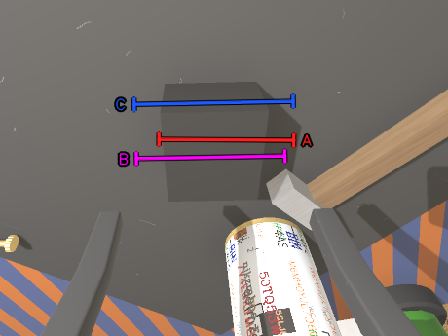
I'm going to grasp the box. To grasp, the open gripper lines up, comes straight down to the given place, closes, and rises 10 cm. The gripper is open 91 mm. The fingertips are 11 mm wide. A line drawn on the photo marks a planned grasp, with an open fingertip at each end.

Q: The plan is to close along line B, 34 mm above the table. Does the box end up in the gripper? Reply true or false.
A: true
